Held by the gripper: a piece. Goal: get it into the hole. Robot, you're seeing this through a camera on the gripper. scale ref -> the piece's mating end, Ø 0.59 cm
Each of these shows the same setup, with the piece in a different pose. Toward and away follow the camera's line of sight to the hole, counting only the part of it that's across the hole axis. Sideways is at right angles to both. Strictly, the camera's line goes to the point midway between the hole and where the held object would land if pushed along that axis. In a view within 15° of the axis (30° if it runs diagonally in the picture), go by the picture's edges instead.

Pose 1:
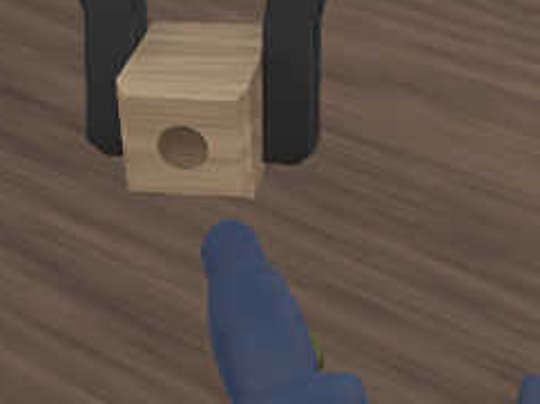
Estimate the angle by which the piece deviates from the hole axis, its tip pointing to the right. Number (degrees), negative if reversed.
-26
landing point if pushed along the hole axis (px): x=253, y=152
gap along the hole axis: 14.3 mm

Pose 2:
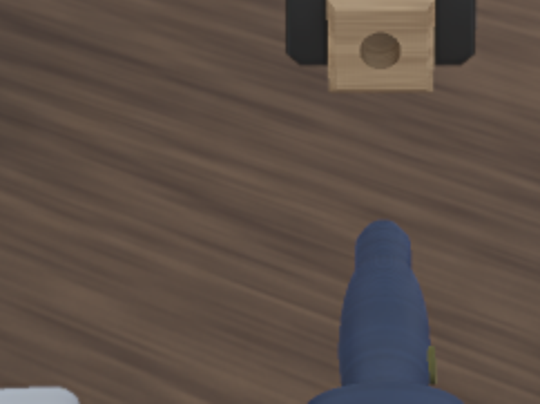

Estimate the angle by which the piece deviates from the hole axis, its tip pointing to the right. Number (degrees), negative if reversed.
0

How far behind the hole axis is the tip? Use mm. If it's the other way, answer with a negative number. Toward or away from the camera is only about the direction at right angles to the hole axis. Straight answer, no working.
0.0
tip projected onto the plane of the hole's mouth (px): x=380, y=51
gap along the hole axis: 39.2 mm

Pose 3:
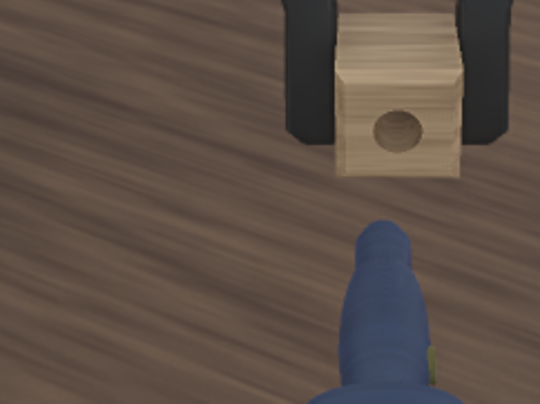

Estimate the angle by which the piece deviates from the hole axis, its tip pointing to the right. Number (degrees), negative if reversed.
0

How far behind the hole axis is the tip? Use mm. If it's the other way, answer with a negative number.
+1.1
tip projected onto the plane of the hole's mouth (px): x=381, y=139
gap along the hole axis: 17.2 mm

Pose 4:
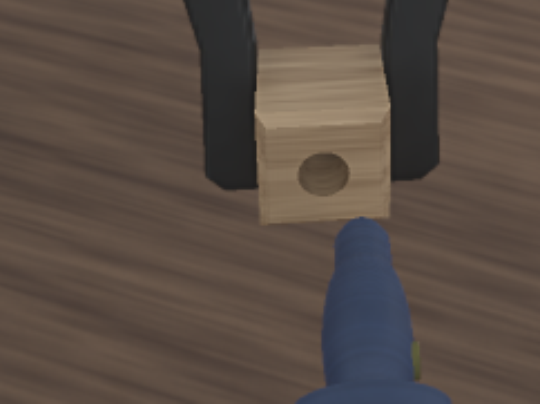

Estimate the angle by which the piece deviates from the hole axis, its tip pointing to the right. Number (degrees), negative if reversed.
+2

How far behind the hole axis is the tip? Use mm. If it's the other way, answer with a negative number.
-0.5
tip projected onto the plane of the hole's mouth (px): x=354, y=168
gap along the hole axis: 11.1 mm

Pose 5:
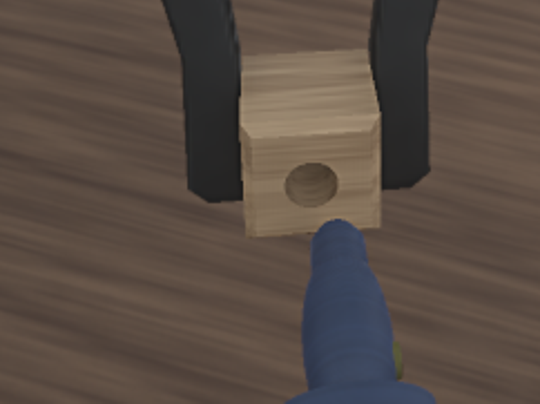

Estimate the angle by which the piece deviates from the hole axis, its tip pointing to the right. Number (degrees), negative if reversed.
0

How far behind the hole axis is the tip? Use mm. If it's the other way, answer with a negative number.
+0.8
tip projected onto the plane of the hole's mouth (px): x=331, y=188
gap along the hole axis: 7.7 mm

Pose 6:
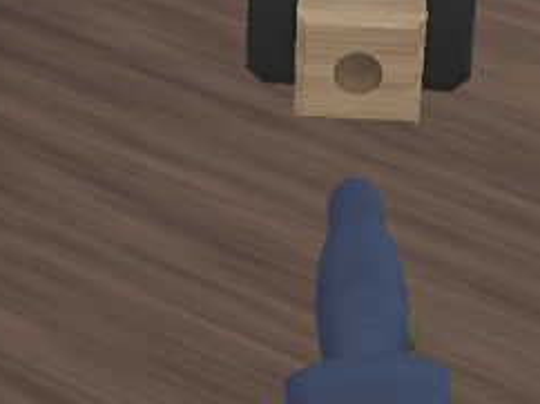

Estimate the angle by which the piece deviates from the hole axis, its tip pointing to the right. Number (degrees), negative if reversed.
-4

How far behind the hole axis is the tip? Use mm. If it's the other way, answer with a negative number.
+1.8
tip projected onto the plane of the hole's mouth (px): x=357, y=86
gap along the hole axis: 19.1 mm

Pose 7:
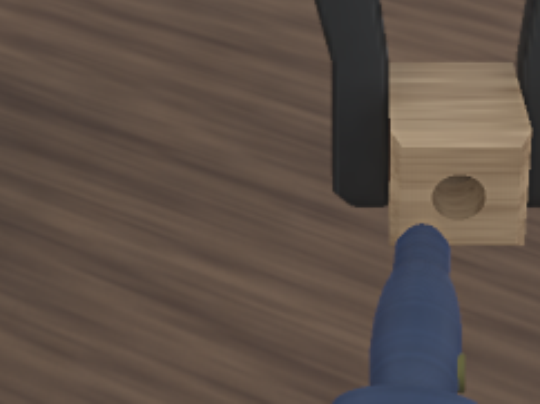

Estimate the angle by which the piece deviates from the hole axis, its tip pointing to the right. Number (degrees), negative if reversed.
+6
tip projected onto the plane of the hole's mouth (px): x=420, y=199
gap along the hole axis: 6.5 mm

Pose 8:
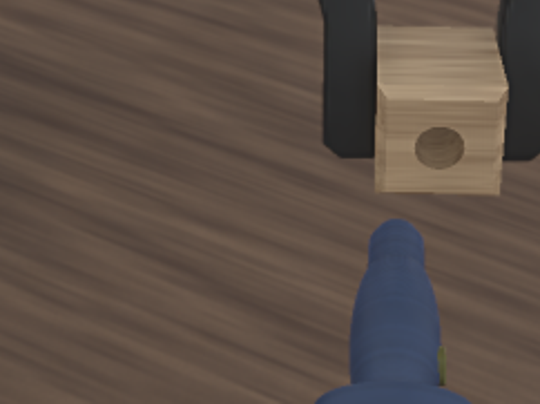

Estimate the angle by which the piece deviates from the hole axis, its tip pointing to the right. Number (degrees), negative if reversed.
+2
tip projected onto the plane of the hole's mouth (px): x=393, y=148
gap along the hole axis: 15.1 mm
